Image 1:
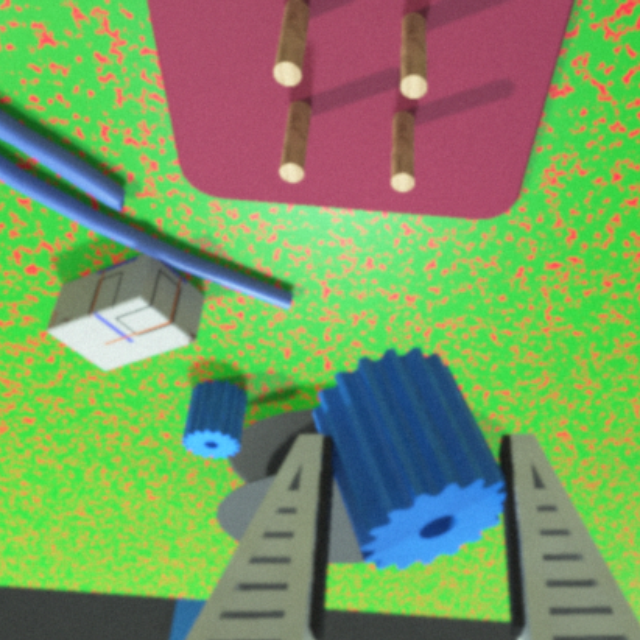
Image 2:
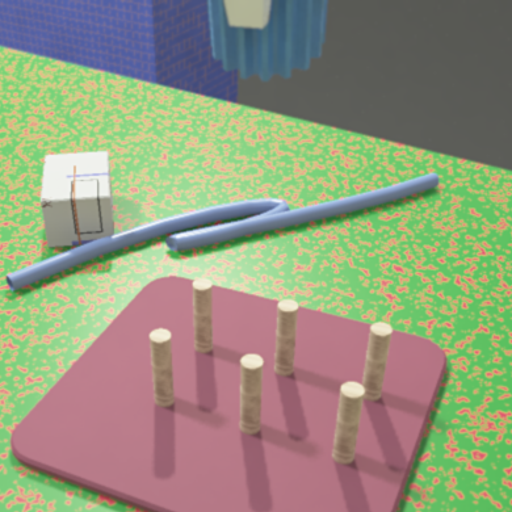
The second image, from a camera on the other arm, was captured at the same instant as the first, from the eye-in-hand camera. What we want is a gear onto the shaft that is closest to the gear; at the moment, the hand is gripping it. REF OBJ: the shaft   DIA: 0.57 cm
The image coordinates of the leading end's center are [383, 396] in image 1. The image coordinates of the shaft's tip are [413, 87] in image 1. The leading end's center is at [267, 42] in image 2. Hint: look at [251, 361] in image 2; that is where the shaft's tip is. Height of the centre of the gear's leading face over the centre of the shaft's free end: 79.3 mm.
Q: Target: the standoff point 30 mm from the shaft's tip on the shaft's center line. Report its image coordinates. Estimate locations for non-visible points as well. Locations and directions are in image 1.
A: [413, 181]

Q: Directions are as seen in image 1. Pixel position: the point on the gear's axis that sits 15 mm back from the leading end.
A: [416, 474]

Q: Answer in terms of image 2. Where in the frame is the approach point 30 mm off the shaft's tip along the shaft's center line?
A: [254, 263]

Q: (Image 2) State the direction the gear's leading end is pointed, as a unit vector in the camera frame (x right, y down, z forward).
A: [0.08, 0.50, 0.86]

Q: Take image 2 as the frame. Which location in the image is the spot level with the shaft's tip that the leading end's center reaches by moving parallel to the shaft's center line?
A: [256, 350]

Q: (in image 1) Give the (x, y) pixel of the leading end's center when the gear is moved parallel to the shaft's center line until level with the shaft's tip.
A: [391, 87]

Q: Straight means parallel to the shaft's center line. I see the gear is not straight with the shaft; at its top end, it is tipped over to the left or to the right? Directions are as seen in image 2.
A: It is tipped to the left.

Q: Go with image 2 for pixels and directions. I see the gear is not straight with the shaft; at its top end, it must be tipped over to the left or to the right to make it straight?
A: It must be tipped to the right.

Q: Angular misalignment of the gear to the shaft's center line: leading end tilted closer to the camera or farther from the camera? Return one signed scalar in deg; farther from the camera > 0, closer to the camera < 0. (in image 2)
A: 21

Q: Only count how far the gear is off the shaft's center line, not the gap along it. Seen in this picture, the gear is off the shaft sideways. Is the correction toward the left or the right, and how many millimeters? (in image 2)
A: Toward the left, 1.2 mm

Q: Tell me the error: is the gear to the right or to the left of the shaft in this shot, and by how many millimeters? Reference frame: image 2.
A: To the right, 1.2 millimeters

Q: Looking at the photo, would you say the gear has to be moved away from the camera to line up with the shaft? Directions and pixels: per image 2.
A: No

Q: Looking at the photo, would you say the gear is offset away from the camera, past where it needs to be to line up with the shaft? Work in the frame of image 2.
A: Yes

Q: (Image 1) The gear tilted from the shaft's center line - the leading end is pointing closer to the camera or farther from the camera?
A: farther

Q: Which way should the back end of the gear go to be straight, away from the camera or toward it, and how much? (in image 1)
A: Away from the camera, 4 degrees.
